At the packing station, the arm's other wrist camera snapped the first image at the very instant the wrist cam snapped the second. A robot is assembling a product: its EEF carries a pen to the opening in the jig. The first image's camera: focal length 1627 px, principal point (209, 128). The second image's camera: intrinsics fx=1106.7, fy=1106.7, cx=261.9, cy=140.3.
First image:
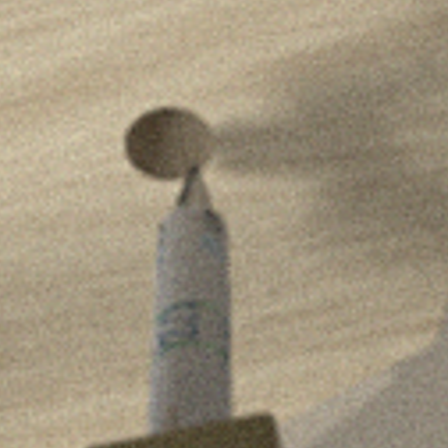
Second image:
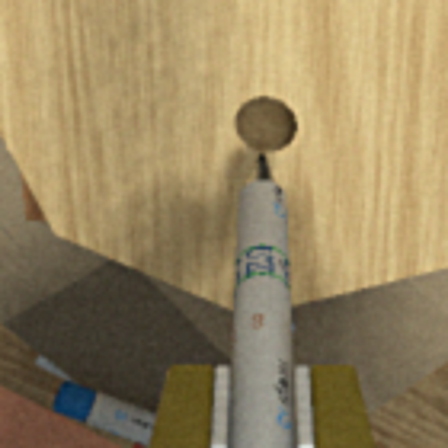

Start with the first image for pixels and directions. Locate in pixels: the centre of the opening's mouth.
(169, 144)
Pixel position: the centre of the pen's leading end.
(194, 167)
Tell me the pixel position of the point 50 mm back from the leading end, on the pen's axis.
(190, 390)
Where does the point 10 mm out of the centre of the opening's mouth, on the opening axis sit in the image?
(170, 187)
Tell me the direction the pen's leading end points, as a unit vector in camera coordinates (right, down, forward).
[0.00, -0.46, 0.89]
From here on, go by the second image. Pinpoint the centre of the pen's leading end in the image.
(262, 155)
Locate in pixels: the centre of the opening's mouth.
(265, 124)
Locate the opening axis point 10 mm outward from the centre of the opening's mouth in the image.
(259, 147)
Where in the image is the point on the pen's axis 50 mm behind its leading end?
(262, 305)
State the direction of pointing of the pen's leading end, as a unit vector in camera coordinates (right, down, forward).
[0.00, -0.46, 0.89]
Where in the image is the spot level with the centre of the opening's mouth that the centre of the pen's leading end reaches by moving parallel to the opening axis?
(266, 140)
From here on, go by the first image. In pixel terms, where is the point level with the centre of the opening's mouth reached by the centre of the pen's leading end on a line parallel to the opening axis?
(193, 138)
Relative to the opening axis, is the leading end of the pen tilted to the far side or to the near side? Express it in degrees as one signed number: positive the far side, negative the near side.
7
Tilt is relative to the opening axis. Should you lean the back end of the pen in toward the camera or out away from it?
away
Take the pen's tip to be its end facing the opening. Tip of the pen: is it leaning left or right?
Right.
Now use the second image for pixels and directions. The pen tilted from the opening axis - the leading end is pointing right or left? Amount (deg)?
Left, 7 degrees
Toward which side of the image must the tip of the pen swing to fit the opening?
Right
